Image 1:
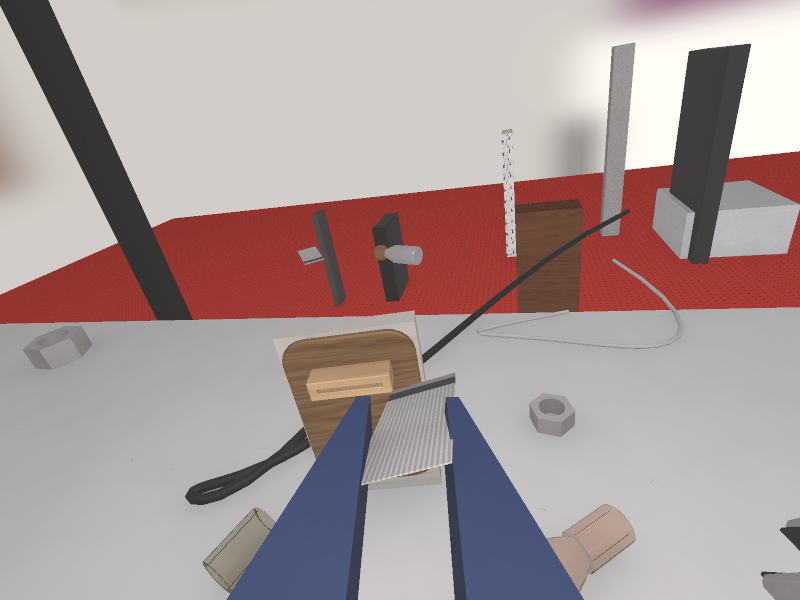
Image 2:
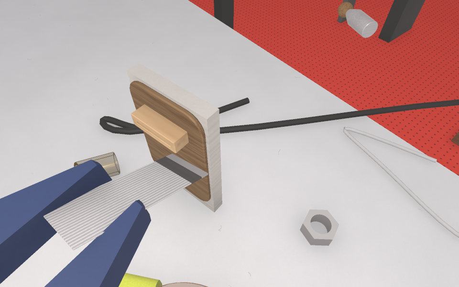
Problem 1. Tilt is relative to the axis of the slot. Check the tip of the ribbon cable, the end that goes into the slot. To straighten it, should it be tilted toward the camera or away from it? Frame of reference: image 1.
Toward the camera
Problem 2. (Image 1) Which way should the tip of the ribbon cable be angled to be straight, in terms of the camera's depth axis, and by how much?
Toward the camera, 18.2°
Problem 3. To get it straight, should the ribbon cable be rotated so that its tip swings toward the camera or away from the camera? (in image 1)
Toward the camera
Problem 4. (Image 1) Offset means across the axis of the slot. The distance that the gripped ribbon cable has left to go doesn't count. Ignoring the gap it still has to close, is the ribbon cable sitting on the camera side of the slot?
Yes
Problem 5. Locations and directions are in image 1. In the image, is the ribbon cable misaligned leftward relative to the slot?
No
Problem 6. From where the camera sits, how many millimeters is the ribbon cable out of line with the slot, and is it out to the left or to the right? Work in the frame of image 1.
27 mm, to the right
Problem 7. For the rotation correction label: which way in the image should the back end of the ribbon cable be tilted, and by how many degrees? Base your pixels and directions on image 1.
Right, 8.5°
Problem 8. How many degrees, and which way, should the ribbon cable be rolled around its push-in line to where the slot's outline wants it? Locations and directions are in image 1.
11.8° clockwise.
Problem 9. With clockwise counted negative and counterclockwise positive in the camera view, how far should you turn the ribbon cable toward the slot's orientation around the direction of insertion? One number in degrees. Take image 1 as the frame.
-11.8°
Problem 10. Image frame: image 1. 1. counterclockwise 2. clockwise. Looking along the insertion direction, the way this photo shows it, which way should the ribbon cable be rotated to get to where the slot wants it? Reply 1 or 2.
2
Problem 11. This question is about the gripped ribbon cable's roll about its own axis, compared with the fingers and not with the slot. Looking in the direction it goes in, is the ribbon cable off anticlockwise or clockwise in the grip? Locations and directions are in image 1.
anticlockwise
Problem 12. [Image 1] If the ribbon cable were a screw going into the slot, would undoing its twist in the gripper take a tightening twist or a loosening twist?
It would take a tightening twist of 19.7 degrees.
